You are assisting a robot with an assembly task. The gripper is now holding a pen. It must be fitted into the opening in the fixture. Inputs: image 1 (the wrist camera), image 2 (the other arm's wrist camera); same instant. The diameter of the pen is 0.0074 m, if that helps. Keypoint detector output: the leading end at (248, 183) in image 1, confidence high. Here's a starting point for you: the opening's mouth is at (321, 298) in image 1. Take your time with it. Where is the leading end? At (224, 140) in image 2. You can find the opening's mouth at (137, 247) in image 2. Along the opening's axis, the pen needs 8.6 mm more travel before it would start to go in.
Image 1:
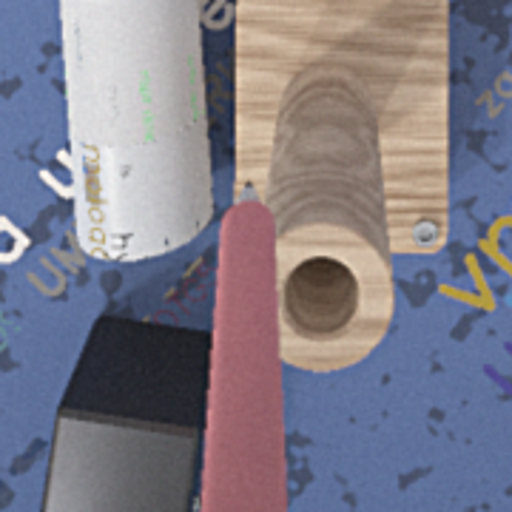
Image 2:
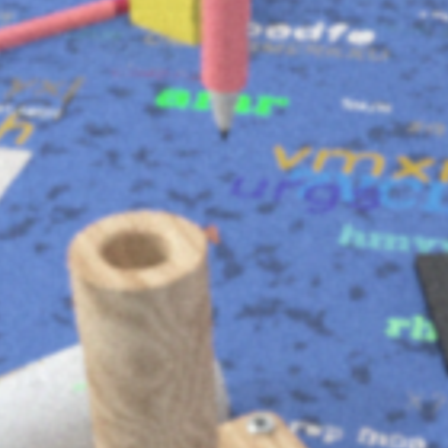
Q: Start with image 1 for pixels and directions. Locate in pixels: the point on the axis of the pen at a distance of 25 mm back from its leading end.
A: (247, 289)
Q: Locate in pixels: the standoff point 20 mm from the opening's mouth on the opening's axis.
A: (318, 394)
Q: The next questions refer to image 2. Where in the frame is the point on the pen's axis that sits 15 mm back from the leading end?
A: (225, 64)
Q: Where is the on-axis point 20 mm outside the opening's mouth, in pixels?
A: (126, 140)
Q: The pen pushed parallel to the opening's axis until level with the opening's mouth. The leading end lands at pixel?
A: (226, 183)
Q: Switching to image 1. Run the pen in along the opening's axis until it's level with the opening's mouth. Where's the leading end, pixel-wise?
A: (254, 155)
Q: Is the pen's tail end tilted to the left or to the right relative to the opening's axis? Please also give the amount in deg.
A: 5.6 degrees right
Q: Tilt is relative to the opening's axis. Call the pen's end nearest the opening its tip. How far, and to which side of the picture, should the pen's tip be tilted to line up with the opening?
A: 5.6° to the right
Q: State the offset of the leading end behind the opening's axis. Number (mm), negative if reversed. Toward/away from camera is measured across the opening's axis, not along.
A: -21
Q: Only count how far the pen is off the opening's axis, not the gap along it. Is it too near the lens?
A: Yes
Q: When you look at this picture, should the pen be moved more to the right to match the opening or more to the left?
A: right
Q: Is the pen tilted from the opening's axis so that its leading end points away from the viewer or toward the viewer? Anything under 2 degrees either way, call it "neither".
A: neither
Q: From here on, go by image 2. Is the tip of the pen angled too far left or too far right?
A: Too far left
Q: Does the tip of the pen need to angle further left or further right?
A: Further right
